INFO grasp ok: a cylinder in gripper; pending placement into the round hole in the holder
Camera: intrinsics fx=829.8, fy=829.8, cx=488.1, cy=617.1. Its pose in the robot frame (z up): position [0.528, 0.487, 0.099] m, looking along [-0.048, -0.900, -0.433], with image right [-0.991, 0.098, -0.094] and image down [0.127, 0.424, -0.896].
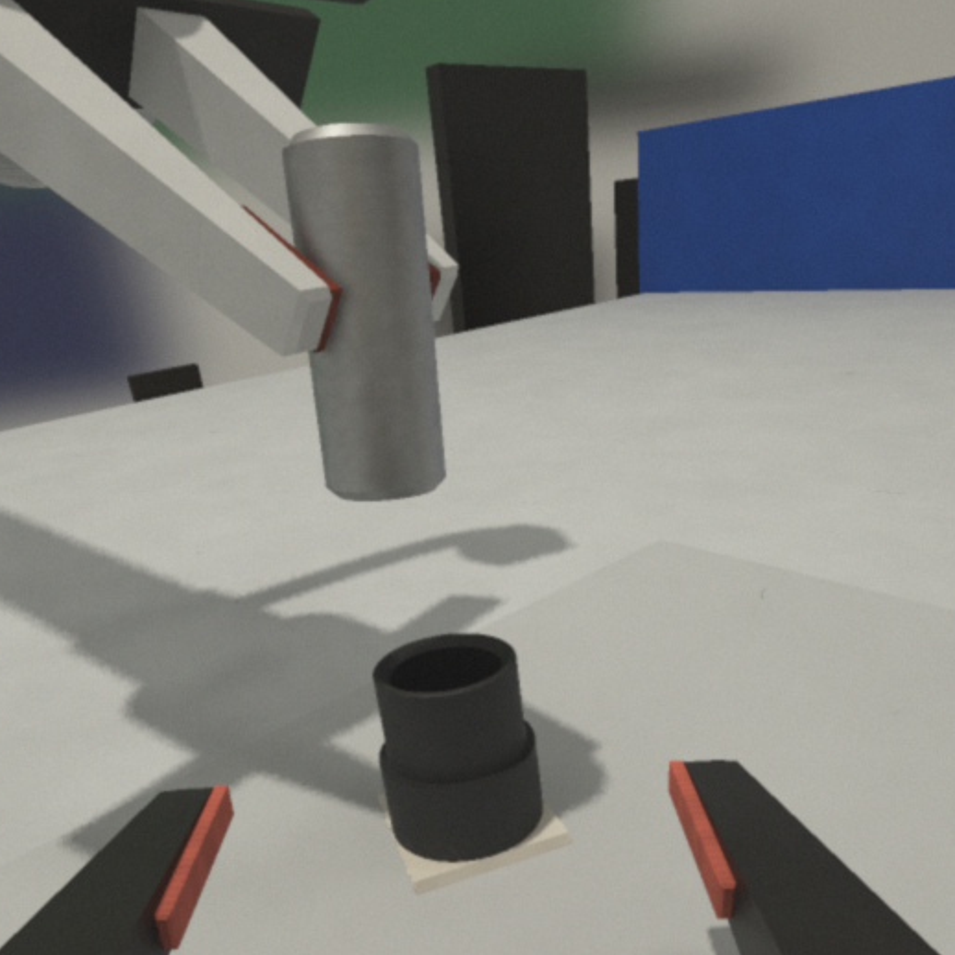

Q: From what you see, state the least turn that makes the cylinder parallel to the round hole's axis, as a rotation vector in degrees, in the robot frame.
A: [-2, 3, 0]

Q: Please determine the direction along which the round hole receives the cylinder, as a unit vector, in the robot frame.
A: [-0.02, 0.07, -1.00]

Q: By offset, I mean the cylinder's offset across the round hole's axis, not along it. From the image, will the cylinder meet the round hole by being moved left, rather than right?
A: No

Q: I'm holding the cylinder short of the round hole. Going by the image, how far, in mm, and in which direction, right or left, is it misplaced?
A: 6 mm, left

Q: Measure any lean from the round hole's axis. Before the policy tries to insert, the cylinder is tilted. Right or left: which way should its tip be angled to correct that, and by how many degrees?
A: Right, 3 degrees

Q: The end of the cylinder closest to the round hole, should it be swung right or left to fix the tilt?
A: It should be swung right.

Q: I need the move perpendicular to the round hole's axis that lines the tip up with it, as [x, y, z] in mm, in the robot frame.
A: [-5.7, -0.6, 0.1]
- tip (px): [387, 491]
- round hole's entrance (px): [444, 661]
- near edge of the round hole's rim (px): [449, 685]
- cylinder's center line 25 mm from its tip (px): [372, 352]
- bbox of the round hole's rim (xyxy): [388, 638, 500, 687]
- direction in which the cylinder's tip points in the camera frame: [0.07, 0.94, 0.33]
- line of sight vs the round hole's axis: 66 degrees
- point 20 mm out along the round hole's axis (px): [430, 569]
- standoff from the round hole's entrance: 37 mm
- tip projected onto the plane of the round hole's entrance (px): [416, 666]
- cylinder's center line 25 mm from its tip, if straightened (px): [364, 353]
